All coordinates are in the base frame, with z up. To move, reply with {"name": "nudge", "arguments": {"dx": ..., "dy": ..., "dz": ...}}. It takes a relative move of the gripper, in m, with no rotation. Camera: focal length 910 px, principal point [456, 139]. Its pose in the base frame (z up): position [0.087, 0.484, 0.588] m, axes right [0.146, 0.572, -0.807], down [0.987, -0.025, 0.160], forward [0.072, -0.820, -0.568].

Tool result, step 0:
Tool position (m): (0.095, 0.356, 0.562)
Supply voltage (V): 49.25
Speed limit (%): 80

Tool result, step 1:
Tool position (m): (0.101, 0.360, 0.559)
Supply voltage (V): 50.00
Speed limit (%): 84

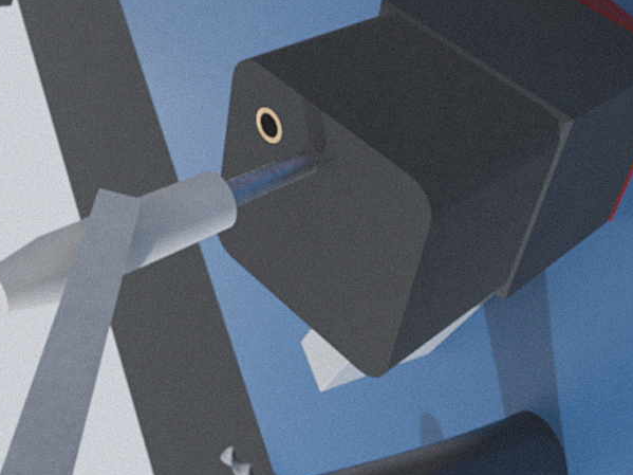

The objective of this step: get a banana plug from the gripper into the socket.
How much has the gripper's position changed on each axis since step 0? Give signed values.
(0.006, 0.004, -0.003)

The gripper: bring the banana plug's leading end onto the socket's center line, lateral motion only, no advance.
{"name": "nudge", "arguments": {"dx": -0.006, "dy": -0.010, "dz": 0.003}}

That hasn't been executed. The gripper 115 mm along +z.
{"name": "nudge", "arguments": {"dx": 0.000, "dy": 0.000, "dz": 0.115}}
